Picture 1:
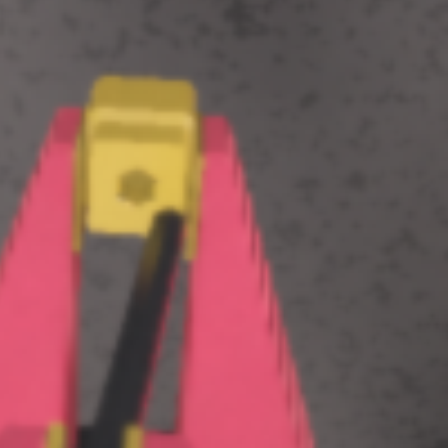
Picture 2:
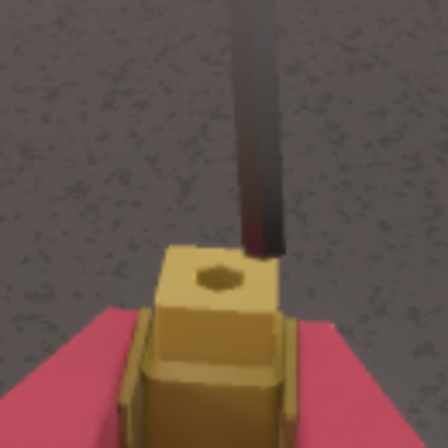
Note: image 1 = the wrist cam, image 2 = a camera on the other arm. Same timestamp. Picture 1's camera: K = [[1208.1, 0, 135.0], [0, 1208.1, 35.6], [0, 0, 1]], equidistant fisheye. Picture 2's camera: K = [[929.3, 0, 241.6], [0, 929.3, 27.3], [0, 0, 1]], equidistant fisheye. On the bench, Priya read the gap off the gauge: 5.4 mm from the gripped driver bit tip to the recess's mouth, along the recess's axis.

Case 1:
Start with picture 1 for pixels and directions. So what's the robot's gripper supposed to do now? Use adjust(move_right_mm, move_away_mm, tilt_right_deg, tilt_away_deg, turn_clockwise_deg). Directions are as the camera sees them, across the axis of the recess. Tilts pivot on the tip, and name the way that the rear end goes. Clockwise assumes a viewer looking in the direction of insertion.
adjust(-5.4, -2.7, 5, 0, 1)
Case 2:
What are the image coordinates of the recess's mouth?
x=136, y=188
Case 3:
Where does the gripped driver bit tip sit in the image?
x=170, y=222
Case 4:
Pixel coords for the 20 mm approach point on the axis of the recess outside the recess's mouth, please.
x=130, y=249
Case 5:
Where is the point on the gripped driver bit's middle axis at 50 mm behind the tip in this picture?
x=121, y=412
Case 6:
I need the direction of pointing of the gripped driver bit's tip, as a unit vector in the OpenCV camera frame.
[0.13, -0.29, 0.95]
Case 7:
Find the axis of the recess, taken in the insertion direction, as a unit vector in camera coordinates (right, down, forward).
[0.04, -0.30, 0.95]
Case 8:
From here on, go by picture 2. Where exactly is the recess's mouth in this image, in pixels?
x=219, y=277
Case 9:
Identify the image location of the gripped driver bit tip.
x=264, y=252
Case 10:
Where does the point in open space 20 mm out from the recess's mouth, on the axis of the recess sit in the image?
x=224, y=126
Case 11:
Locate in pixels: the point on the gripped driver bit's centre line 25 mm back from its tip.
x=254, y=47
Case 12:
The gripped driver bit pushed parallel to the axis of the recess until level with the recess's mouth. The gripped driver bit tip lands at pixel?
x=262, y=290
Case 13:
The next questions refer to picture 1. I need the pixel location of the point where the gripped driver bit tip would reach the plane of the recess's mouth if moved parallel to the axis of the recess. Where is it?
x=170, y=206
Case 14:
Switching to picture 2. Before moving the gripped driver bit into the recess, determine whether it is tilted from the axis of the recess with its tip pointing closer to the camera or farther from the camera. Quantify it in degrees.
0°
